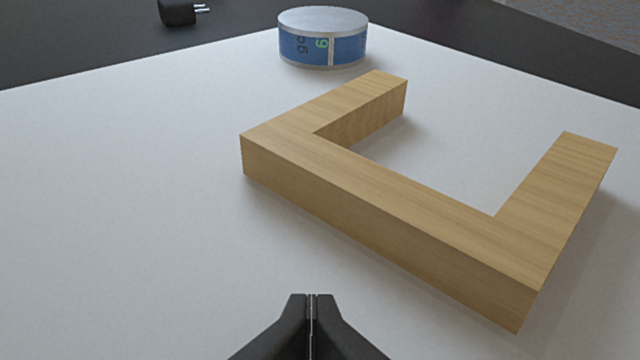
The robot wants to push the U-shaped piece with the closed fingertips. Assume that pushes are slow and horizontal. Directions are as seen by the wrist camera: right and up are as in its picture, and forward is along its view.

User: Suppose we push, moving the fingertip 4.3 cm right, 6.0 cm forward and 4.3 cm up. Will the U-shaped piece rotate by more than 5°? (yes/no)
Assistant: no
